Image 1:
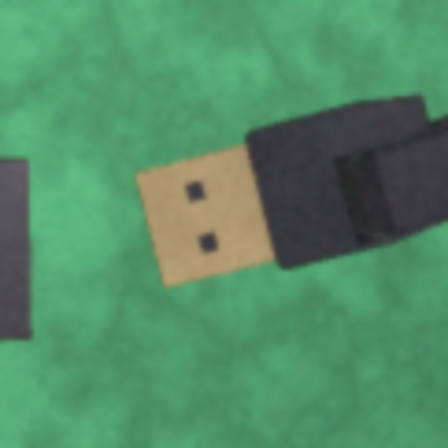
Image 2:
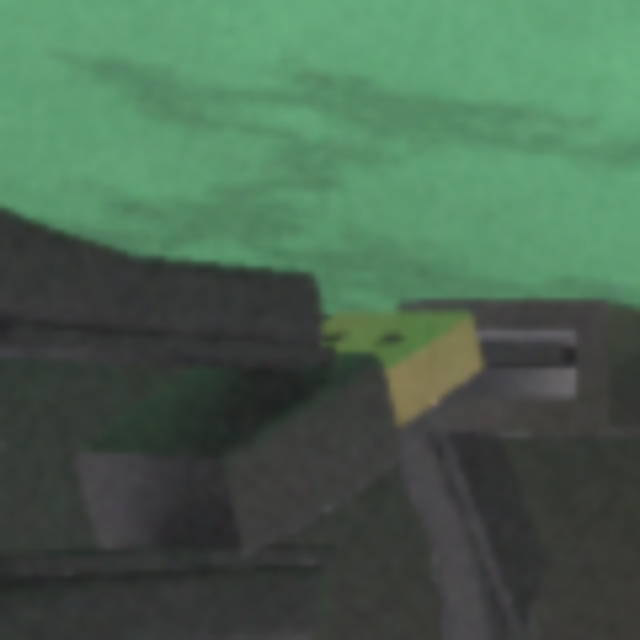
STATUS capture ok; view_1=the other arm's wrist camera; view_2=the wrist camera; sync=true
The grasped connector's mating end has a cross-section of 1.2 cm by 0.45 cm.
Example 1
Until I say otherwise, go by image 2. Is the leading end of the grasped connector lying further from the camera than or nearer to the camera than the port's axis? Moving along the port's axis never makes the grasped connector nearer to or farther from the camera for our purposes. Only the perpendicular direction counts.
further
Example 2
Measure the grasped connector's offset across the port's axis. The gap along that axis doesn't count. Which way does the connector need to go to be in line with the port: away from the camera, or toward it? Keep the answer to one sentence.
It needs to go toward the camera.
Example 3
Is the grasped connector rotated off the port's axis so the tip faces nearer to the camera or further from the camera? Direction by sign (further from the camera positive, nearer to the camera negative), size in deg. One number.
-11
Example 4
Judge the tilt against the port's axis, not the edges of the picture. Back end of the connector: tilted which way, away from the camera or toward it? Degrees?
Away from the camera, 11°
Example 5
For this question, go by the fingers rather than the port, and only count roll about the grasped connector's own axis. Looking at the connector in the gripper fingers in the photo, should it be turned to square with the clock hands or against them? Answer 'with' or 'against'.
against
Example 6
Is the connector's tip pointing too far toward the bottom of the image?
No
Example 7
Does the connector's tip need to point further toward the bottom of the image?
Yes
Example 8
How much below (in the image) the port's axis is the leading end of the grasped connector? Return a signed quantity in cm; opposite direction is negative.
-0.11
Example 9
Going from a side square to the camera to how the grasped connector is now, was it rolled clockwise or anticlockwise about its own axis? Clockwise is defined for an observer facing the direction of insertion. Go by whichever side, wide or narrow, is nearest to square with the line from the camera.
clockwise
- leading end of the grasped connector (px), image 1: (152, 230)
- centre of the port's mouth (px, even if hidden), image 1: (23, 249)
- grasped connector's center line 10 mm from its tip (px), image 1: (246, 205)
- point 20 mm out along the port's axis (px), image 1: (218, 246)
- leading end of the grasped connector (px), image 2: (412, 339)
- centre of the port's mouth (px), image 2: (500, 364)
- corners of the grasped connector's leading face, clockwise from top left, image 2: (340, 309), (472, 311), (485, 369), (353, 365)
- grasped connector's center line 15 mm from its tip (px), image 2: (291, 418)
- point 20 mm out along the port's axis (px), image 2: (398, 352)
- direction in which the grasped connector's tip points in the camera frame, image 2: [0.48, -0.39, 0.78]
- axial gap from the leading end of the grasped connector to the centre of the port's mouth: 1.35 cm
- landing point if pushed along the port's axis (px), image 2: (479, 348)
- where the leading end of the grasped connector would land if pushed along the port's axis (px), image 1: (21, 232)
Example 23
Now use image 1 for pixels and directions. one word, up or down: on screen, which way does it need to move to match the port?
down
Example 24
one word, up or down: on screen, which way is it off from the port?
up
